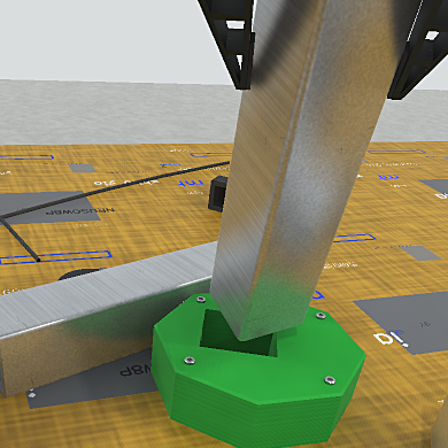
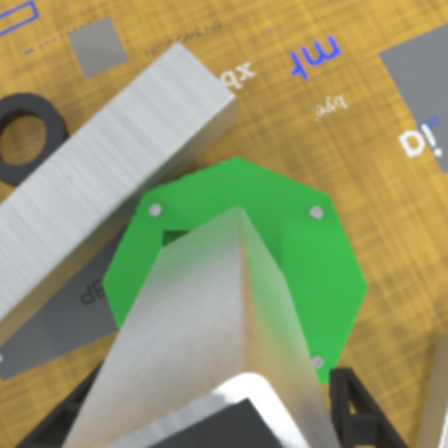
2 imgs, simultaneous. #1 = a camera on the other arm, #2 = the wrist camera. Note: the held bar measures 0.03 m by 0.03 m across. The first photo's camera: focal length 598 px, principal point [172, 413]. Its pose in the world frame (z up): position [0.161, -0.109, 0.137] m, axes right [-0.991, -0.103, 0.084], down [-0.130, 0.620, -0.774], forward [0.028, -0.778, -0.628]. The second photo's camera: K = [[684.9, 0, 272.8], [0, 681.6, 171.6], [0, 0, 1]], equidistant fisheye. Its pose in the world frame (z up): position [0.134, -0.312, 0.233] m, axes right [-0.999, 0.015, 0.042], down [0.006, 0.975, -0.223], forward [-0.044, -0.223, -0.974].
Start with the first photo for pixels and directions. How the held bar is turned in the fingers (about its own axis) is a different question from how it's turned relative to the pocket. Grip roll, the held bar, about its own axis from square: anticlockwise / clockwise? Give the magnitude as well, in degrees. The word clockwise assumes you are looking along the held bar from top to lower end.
anticlockwise, 31 degrees
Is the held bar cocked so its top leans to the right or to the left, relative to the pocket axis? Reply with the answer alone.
right
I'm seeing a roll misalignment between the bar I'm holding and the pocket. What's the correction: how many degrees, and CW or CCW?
31° CW
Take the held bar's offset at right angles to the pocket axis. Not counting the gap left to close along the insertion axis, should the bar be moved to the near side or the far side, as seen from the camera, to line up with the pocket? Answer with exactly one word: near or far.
near
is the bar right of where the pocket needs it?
yes
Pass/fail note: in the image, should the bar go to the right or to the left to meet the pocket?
To the left
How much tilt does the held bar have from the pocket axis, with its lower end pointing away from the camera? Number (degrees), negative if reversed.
18
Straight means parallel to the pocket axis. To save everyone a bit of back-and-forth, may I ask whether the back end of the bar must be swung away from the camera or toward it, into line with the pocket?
Away
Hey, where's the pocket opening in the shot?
[239, 331]
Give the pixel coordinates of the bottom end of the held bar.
[256, 306]
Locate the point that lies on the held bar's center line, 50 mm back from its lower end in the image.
[282, 204]
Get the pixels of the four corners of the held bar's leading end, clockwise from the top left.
[207, 289], [271, 273], [305, 323], [239, 342]
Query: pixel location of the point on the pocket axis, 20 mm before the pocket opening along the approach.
[247, 288]
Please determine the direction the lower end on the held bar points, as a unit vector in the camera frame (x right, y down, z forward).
[-0.06, 0.54, 0.84]
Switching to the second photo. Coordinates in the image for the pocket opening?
[209, 277]
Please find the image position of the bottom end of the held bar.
[222, 267]
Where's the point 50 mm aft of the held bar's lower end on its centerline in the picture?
[220, 314]
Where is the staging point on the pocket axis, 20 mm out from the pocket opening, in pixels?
[205, 272]
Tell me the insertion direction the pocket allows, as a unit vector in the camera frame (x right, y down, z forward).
[-0.04, 0.22, 0.97]
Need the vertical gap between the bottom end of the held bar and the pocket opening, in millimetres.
11.6 mm
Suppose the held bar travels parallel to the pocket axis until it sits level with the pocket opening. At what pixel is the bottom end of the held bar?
[224, 270]
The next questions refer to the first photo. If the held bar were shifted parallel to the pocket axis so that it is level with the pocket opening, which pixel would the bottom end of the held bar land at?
[251, 330]
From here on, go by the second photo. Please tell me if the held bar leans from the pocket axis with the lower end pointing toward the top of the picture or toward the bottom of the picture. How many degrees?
up, 18 degrees
